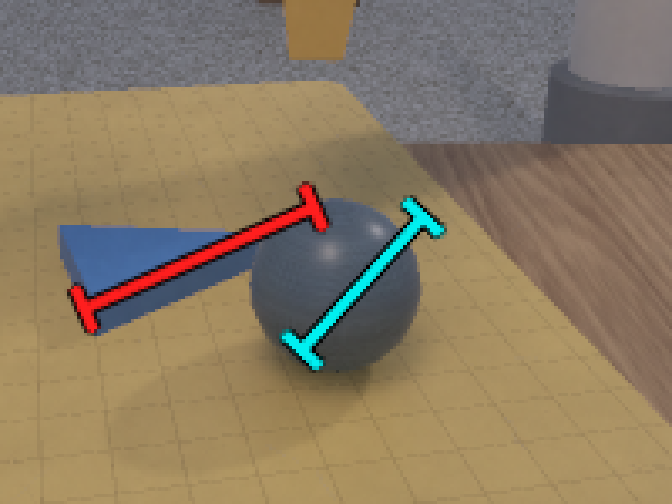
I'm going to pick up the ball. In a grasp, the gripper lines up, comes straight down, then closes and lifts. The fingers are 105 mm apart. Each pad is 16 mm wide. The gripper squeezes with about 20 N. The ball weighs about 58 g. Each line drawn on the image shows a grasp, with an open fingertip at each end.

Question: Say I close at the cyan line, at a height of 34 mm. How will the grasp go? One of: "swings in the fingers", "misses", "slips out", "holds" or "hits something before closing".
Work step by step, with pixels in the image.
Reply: Open fingertips: [301, 350] and [422, 217]
Way in: clear.
The fingers overlap it by 22 mm from their tips.
Width at the pads: 53 mm
Once gripped, the pads press on it about 15° from head-on.
Weight: about 58 g
Center of mass: [334, 284], 12 mm horizontally from the middle of where it's gripped
The pads can hold that.
Answer: holds
